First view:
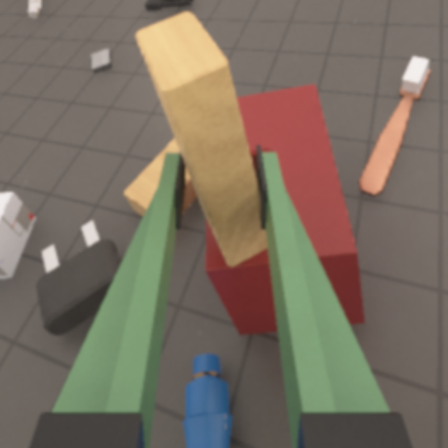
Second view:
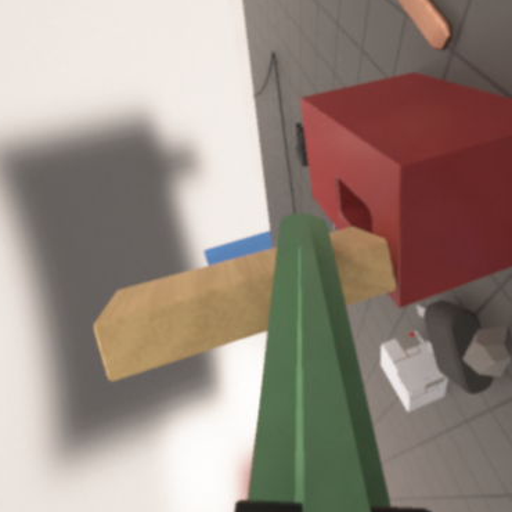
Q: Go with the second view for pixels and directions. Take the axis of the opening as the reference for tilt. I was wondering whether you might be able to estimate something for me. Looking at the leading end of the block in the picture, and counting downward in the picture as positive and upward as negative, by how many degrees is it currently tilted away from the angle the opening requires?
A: +2°

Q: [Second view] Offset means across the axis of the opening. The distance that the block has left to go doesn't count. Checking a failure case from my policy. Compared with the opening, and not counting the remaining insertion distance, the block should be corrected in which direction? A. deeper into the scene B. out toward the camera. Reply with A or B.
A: A

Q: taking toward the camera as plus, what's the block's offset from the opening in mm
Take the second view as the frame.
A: +8.2 mm

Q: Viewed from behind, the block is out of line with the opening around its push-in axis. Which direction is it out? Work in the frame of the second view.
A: Counterclockwise

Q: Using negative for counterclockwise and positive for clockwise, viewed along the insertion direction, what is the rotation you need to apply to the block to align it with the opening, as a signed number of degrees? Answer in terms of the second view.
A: +23°

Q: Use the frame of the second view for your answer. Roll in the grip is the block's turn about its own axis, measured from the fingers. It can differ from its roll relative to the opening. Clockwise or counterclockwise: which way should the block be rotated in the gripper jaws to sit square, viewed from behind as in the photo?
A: Clockwise

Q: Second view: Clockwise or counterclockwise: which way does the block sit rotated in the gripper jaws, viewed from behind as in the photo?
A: Counterclockwise

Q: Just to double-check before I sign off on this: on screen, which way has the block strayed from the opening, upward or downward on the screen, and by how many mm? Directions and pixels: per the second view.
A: Downward, 16.6 mm

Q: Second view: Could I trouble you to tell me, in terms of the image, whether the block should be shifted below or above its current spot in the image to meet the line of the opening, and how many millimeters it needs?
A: Above, 16.6 mm

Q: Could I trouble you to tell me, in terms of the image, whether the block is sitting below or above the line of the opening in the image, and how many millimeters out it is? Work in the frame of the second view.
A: Below, 16.6 mm
